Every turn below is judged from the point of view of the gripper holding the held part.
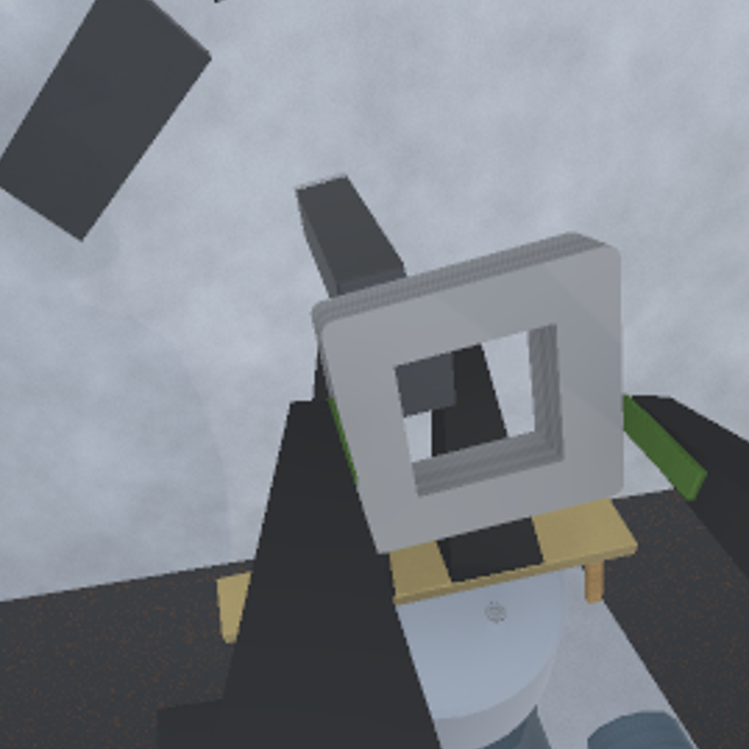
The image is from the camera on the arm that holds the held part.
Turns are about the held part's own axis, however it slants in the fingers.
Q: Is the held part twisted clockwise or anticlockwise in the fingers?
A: Anticlockwise
